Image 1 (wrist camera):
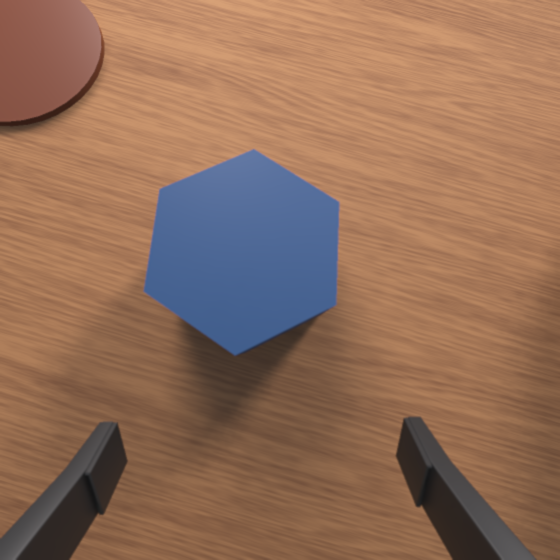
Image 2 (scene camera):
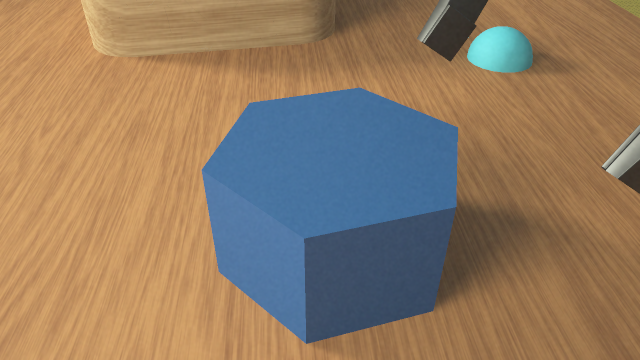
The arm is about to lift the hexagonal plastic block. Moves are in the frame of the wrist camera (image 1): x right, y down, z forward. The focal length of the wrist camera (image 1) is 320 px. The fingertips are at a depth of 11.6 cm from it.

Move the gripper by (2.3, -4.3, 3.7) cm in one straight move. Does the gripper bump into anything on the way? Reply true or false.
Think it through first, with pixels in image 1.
Path of the gripper's tip: (262, 439) to (315, 311)
Height above the table: 4.3 cm to 1.7 cm
After 4.6 cm, a finger hits the hexagonal plastic block at (190, 319).
Answer: true

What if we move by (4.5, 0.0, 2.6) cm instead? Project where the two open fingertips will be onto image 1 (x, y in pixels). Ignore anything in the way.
(254, 411) and (477, 408)

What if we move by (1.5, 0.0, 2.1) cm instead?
(181, 416) and (414, 413)

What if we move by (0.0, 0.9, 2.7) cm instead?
(153, 431) and (376, 427)

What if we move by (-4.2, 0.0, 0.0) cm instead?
(6, 441) and (284, 436)

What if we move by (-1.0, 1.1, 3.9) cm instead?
(142, 425) and (349, 421)

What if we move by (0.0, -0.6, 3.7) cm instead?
(161, 389) and (370, 386)
